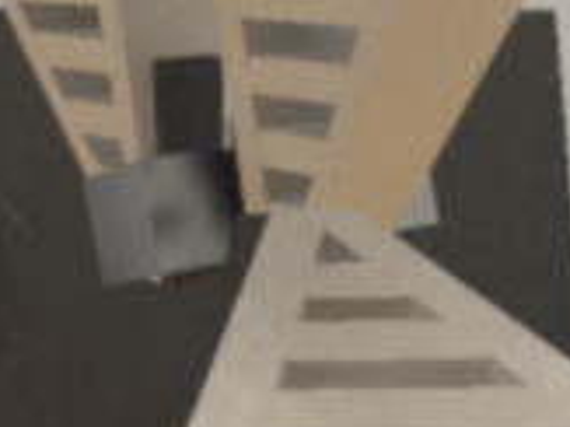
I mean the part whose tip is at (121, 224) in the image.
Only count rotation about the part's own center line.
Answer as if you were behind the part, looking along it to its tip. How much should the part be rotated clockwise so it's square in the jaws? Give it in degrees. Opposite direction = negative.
-16.8
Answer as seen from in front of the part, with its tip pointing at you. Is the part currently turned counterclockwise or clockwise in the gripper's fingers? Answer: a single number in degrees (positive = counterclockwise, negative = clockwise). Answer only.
16.8
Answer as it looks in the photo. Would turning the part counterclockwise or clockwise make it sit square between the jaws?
Clockwise
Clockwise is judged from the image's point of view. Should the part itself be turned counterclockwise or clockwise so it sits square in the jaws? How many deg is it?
Clockwise, 16.8 deg
